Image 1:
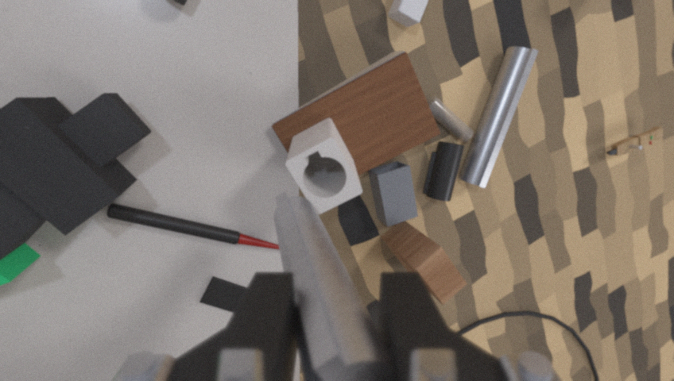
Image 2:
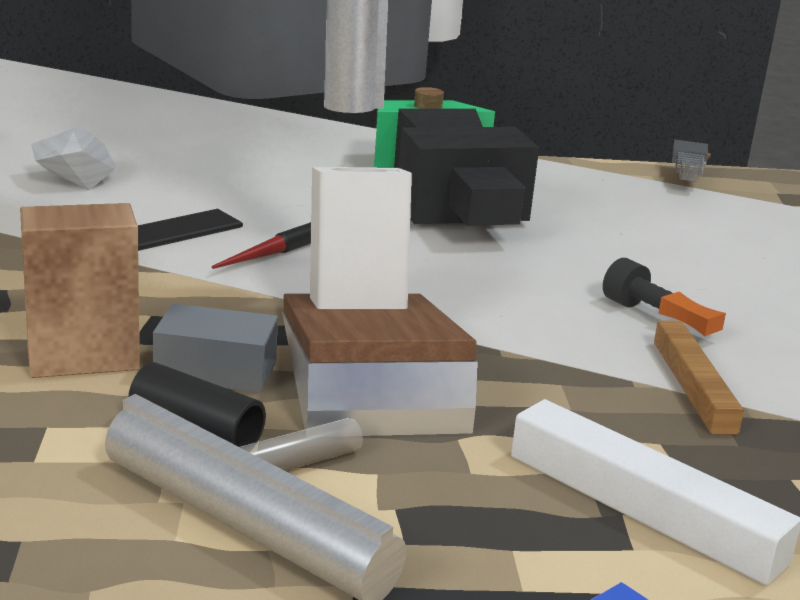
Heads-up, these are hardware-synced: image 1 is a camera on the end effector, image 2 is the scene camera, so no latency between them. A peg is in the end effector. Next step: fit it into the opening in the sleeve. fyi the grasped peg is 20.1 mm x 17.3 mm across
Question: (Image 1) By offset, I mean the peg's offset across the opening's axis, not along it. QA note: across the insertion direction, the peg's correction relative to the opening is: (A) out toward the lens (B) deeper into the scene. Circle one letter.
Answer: A

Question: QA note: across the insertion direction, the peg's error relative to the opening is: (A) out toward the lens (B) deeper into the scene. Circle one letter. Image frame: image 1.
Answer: B

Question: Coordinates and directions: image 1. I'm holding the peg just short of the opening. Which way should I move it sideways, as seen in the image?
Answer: Right.

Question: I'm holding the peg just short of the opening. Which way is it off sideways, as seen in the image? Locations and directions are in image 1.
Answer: Left.

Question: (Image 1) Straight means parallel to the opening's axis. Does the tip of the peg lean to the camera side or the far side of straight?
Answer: It leans to the far side, by 5°.

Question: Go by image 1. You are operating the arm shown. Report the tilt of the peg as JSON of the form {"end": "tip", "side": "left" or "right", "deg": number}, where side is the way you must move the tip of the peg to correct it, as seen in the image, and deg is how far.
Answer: {"end": "tip", "side": "right", "deg": 10}

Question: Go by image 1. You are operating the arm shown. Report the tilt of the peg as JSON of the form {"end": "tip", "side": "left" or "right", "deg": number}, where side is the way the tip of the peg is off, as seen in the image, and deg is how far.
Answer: {"end": "tip", "side": "left", "deg": 10}
